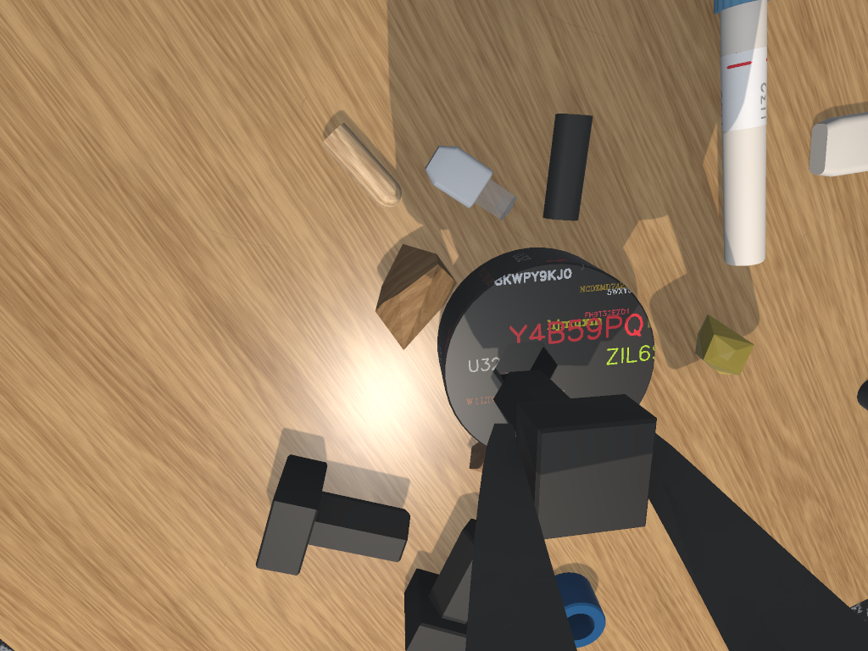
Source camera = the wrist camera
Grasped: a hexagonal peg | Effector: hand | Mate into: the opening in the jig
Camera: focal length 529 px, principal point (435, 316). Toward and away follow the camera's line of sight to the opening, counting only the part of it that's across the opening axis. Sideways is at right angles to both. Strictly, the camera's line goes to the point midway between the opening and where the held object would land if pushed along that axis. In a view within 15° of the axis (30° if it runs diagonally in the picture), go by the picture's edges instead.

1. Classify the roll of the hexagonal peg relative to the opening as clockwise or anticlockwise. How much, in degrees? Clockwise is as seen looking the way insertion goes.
clockwise, 4.4°
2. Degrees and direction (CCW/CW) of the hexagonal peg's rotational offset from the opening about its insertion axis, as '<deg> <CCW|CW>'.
4.4 CW
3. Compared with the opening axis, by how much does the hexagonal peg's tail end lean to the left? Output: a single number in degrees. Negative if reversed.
-6.4
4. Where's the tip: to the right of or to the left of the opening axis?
left
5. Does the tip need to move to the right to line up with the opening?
yes
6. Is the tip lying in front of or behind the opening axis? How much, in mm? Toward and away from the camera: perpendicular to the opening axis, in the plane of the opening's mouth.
behind, 6.3 mm
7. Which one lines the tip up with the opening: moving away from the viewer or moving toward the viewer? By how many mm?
toward, 6.3 mm
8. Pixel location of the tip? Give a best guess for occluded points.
(523, 395)
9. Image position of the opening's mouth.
(525, 368)
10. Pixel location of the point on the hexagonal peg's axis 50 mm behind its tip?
(574, 456)
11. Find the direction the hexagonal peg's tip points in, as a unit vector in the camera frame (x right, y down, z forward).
[-0.17, -0.25, 0.95]
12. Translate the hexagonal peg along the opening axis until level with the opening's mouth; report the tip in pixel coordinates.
(518, 387)
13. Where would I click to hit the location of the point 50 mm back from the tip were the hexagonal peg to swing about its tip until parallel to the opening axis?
(558, 464)
